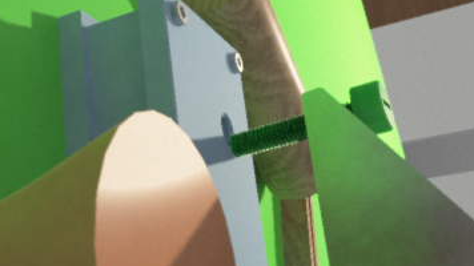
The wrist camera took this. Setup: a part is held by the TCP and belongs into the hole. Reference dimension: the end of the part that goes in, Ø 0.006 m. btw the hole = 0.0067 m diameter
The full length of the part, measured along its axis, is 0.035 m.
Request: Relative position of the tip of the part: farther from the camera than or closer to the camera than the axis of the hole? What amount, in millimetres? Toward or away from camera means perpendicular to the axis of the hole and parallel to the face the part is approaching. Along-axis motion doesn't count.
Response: 1.1 mm farther
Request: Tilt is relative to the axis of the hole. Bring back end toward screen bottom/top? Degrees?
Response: Toward screen bottom, 3°
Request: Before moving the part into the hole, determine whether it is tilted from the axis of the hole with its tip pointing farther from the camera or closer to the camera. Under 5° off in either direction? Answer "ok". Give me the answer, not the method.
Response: ok
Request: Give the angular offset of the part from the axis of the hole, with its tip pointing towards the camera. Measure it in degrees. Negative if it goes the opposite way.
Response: -2
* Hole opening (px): [227, 129]
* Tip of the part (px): [234, 146]
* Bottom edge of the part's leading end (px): [237, 158]
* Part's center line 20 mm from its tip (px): [317, 123]
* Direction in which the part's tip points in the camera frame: [-0.82, 0.27, 0.50]
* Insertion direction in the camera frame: [-0.86, 0.21, 0.47]
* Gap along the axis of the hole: 0.3 mm
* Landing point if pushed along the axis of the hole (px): [233, 146]
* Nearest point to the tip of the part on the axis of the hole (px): [229, 129]
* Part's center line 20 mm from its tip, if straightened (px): [319, 128]
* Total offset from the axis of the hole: 4.3 mm
